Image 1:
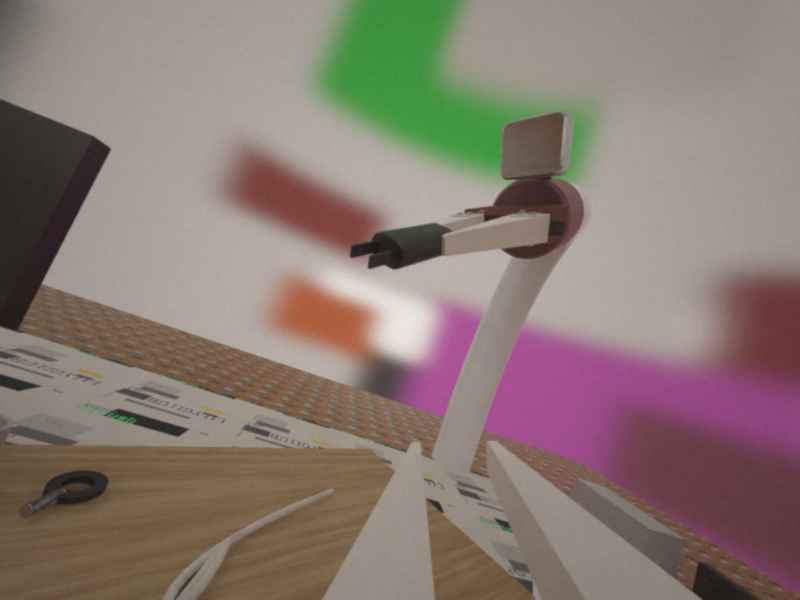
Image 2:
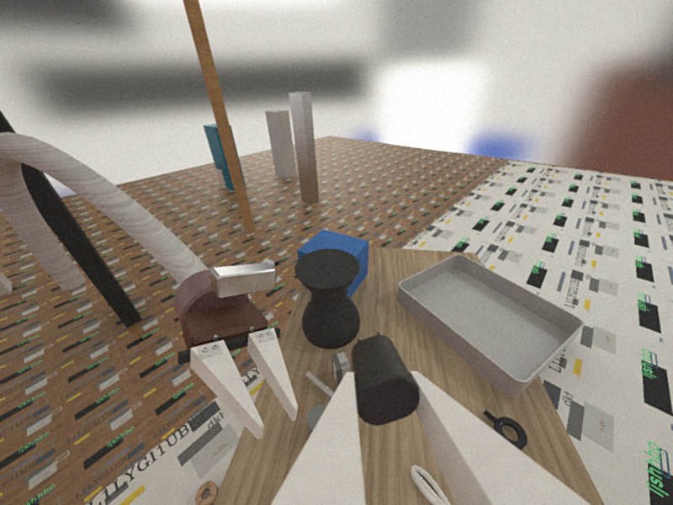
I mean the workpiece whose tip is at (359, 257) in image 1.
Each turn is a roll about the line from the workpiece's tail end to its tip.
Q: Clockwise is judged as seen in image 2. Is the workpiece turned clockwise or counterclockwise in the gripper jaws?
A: counterclockwise
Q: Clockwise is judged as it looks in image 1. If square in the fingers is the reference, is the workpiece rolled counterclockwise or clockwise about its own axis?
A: clockwise
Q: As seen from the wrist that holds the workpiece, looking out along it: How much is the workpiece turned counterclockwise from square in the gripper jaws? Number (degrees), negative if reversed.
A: 18
